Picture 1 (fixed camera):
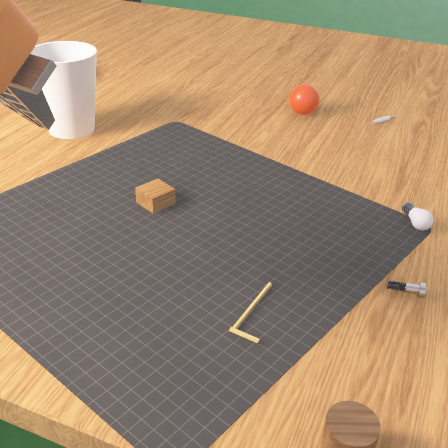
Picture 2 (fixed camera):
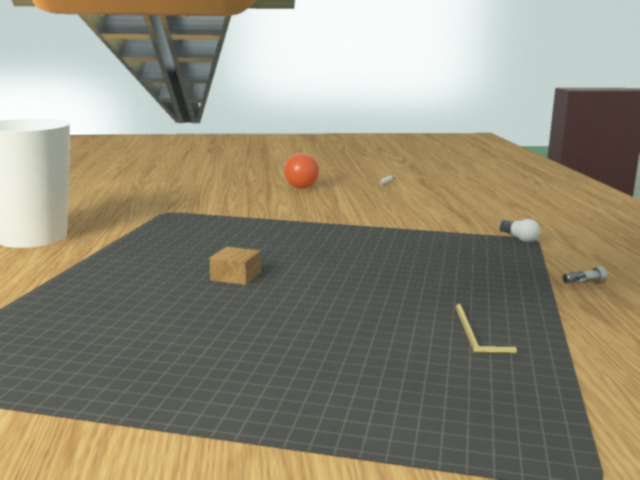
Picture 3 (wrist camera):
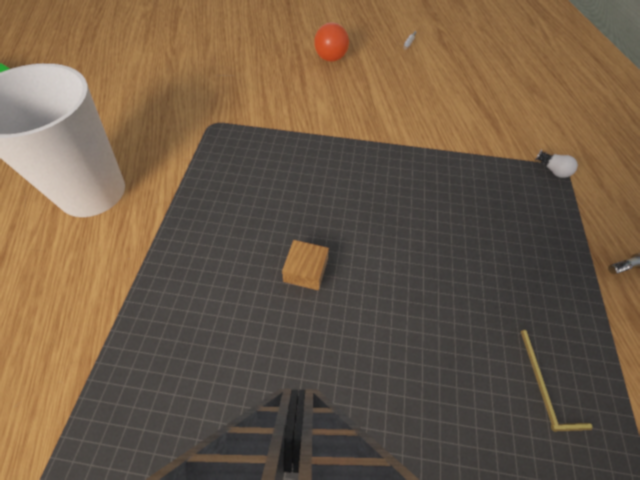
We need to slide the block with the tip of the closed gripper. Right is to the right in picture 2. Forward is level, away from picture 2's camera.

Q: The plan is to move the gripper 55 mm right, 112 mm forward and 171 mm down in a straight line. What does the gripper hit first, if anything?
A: The table
